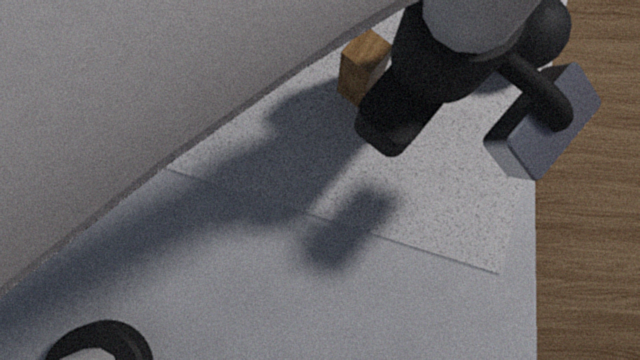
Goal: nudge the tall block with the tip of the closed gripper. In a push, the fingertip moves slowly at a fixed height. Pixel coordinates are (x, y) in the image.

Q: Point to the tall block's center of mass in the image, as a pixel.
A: (362, 71)
